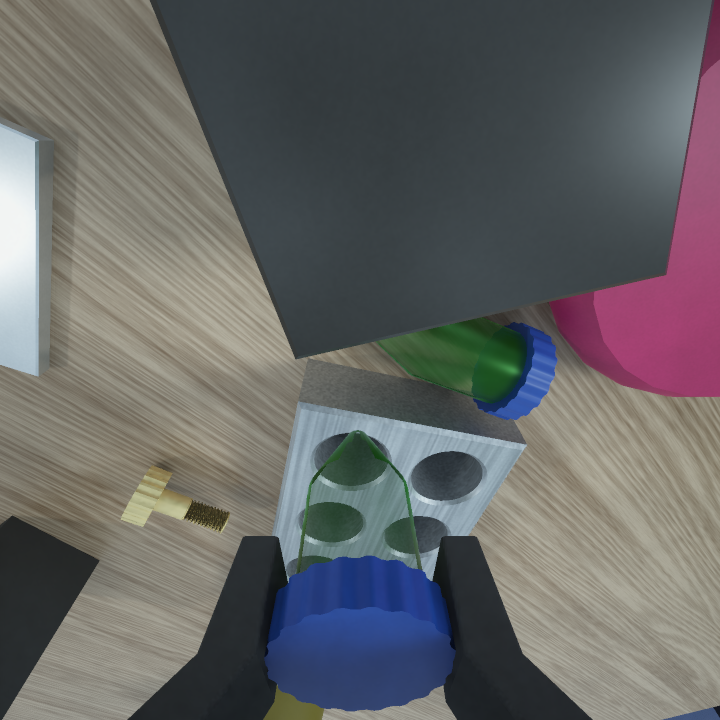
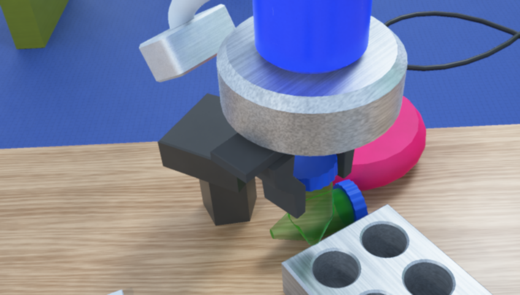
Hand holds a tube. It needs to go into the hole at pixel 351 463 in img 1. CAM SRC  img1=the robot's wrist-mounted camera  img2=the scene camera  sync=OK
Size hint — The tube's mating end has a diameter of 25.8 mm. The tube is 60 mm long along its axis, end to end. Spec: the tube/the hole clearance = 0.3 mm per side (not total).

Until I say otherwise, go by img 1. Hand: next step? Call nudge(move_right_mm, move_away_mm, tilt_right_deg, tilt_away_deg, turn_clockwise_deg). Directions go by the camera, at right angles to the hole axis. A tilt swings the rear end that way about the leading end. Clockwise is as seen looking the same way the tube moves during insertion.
nudge(-2.0, 18.0, -1, 5, 0)
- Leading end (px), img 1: (357, 438)
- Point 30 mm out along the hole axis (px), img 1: (349, 543)
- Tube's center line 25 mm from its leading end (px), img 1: (358, 501)
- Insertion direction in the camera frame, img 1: [0.00, -0.52, 0.86]
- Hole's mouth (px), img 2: (335, 267)
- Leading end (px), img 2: (313, 241)
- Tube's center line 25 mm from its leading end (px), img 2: (310, 209)
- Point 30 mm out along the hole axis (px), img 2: (336, 231)
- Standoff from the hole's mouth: 6.6 mm
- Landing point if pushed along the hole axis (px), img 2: (313, 249)
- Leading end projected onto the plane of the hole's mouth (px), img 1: (357, 424)
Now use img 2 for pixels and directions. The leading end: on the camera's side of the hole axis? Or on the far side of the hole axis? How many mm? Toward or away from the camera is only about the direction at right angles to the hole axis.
13.1 mm to the far side
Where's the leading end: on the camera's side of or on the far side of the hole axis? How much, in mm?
13.1 mm to the far side
